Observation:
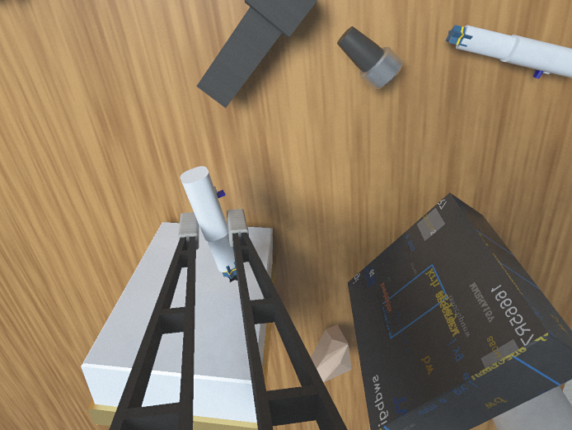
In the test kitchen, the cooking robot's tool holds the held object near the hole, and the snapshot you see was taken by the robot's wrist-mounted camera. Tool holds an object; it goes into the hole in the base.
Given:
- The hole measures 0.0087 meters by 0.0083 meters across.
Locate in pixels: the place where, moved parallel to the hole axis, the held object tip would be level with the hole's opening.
[232, 289]
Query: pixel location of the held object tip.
[231, 273]
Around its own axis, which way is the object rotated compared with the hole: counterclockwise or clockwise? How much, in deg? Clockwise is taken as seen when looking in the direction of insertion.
Counterclockwise, 26°
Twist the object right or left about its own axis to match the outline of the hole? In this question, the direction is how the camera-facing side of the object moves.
Left
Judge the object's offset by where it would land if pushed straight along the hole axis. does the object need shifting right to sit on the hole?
yes
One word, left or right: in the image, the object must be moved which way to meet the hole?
right
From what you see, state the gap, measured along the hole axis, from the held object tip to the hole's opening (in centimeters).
1.08 cm
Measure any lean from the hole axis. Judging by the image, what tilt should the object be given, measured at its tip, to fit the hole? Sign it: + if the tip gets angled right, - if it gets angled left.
-13°
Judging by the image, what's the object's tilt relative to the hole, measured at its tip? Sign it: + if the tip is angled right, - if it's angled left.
13°
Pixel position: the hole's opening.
[233, 276]
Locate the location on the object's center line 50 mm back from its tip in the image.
[200, 191]
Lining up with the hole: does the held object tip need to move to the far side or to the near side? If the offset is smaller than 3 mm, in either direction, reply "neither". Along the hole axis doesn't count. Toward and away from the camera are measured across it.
Far side
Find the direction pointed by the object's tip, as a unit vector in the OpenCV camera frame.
[0.23, 0.83, 0.50]
